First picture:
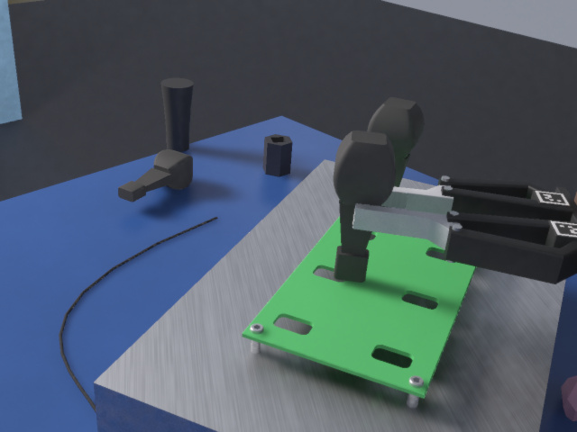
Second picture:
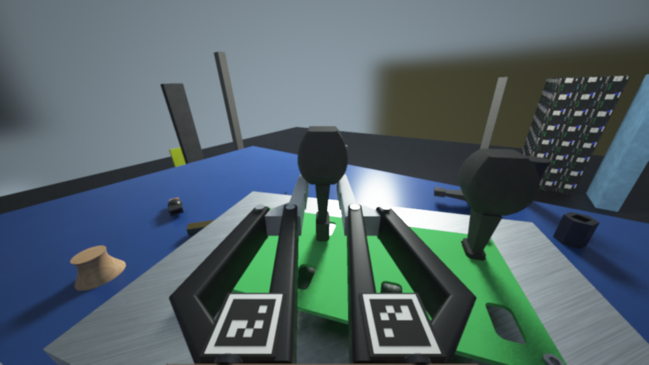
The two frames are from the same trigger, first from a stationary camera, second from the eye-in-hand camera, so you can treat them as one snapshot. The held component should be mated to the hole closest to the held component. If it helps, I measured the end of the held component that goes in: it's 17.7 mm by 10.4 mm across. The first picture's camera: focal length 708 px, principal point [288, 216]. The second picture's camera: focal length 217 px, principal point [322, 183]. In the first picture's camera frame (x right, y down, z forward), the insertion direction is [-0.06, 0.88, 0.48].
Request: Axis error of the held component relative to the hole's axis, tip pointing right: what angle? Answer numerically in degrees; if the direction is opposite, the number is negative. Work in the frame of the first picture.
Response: -0.7
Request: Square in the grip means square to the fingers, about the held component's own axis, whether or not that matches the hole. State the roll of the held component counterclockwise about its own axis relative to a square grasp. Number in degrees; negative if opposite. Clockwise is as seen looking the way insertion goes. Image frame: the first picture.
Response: 0.0
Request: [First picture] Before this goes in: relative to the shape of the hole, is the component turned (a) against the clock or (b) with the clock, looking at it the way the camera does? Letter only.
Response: a
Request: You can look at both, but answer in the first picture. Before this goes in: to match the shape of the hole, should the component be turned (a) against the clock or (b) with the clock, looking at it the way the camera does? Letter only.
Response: b
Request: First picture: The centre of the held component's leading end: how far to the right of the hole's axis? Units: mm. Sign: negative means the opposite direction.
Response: 10.5
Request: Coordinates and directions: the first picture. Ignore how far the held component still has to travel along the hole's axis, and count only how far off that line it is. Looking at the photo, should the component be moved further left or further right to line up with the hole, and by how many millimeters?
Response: Further left, 10.5 mm
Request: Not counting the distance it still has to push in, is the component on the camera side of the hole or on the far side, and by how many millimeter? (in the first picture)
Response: On the camera side, 3.4 mm.
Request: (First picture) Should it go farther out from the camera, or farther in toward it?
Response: Farther out from the camera, 3.4 mm.
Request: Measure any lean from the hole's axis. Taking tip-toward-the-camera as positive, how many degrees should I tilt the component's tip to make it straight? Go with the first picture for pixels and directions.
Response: -2.6 degrees
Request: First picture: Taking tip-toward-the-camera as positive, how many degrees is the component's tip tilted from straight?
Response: 2.6 degrees
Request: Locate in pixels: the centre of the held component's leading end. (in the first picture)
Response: [349, 276]
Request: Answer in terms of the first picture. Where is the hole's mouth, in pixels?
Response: [330, 273]
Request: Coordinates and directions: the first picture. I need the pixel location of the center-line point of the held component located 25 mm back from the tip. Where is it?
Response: [354, 236]
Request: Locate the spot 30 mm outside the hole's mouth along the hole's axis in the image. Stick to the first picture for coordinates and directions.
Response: [335, 227]
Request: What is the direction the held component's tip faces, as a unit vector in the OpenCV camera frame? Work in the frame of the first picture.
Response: [-0.08, 0.89, 0.44]
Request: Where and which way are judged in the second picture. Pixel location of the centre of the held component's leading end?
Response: [322, 234]
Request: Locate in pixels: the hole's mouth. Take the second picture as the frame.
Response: [327, 228]
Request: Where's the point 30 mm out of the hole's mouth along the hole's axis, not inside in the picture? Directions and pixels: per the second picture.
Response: [325, 196]
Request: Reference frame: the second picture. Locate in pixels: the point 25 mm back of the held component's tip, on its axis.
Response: [322, 206]
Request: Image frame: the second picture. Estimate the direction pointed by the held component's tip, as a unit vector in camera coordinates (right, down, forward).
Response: [0.00, 0.91, 0.42]
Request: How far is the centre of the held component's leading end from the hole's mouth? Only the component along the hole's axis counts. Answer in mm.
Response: 1.8 mm
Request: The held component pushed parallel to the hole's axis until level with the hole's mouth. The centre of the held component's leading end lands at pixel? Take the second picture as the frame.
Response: [322, 236]
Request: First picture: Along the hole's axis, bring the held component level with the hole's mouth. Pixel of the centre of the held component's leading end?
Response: [349, 279]
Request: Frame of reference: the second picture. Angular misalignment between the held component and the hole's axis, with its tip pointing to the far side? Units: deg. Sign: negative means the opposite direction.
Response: 0.8
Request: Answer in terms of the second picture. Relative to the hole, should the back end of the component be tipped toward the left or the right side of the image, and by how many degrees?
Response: Toward the left side, 2.6 degrees
